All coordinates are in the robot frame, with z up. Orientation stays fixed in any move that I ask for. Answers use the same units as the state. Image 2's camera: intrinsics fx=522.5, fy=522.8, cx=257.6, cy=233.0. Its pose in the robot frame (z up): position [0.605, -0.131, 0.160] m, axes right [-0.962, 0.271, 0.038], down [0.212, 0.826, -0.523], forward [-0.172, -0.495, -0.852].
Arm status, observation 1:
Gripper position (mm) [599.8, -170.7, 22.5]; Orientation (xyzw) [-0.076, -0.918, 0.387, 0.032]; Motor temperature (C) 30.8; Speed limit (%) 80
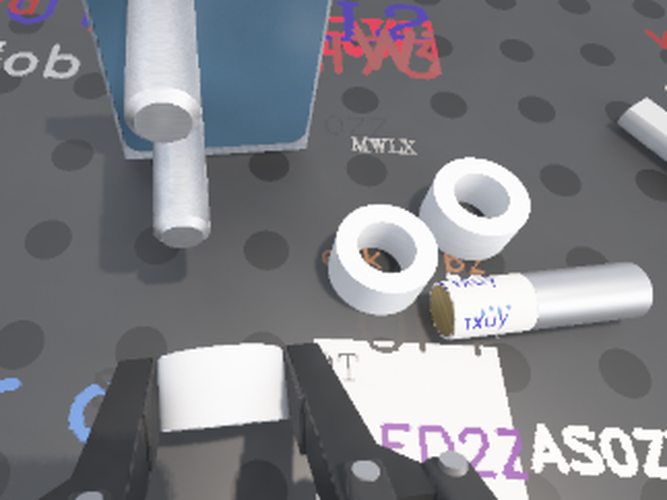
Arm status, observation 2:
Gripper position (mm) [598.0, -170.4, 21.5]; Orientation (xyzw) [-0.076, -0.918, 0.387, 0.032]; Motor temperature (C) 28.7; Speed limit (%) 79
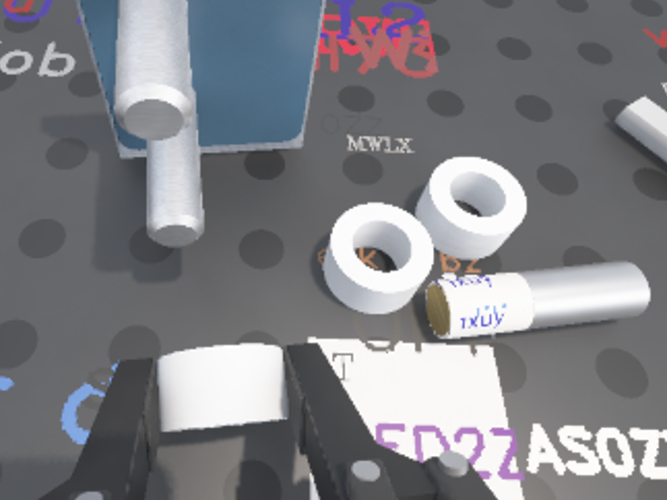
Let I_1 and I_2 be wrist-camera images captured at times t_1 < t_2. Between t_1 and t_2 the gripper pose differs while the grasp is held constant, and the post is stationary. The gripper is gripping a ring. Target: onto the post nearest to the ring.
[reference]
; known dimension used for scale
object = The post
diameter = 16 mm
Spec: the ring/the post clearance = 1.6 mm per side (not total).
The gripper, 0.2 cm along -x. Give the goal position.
[596.0, -170.4, 21.5]
